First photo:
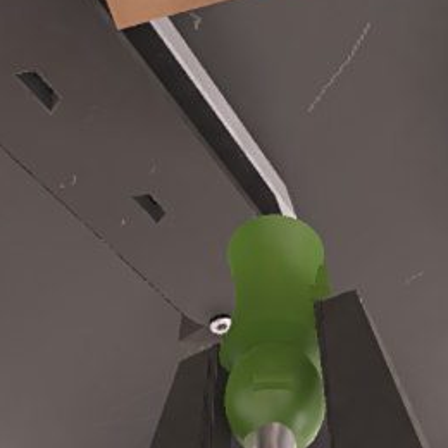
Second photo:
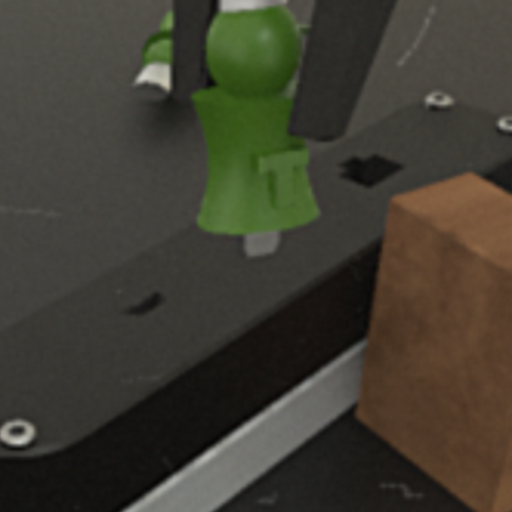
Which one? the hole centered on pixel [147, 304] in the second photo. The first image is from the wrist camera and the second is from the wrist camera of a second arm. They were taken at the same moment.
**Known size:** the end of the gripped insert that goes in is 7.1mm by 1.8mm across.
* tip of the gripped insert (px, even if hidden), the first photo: (275, 229)
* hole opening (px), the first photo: (151, 208)
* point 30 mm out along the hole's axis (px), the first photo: (169, 357)
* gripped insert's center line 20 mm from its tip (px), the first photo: (275, 345)
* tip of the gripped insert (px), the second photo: (258, 253)
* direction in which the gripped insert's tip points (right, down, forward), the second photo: [0.06, 0.88, 0.47]
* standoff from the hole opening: 17 mm
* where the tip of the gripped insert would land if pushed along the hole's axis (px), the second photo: (249, 356)
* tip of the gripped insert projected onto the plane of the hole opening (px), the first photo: (252, 157)
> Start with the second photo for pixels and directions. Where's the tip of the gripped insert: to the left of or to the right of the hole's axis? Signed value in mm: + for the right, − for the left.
16
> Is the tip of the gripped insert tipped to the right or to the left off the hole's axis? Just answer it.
right
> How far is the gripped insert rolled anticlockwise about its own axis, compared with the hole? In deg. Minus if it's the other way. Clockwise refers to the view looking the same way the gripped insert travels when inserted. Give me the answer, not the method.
-24
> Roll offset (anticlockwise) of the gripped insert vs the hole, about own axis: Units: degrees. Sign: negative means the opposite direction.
-24
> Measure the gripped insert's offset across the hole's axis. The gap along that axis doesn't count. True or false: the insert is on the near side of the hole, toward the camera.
True
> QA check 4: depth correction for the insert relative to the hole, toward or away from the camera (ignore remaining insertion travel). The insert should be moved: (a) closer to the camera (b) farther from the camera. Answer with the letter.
b
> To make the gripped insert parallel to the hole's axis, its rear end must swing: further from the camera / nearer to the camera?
nearer
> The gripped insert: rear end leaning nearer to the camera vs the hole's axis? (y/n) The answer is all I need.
no
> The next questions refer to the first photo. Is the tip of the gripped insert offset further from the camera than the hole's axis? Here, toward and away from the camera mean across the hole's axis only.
no
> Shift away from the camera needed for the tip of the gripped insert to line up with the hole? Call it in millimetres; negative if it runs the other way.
7
